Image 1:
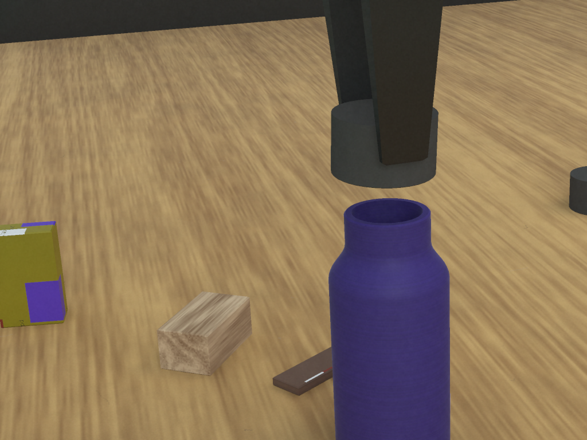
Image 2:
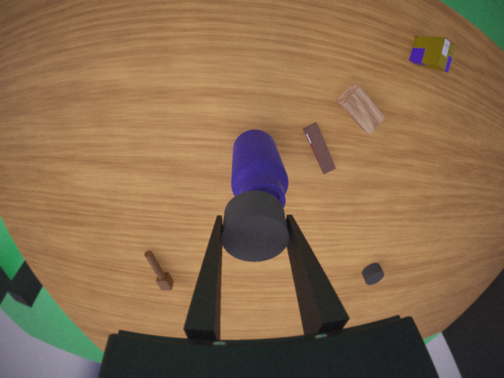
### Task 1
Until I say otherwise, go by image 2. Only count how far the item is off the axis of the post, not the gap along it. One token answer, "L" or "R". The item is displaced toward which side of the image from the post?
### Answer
L
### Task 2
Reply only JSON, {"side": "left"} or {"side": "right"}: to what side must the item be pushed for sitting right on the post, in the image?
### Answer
{"side": "right"}
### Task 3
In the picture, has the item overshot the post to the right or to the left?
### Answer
It has overshot to the left.
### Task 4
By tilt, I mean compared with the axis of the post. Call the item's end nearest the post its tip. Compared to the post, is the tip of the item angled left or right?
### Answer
Right.
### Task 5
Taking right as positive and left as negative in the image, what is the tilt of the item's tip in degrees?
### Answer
2.3°
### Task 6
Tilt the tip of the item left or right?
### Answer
Left
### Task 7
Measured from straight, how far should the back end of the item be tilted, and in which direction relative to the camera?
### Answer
1.8°, toward the camera
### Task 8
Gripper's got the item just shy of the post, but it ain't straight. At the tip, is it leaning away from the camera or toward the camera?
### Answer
Toward
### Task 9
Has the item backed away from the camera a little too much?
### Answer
No
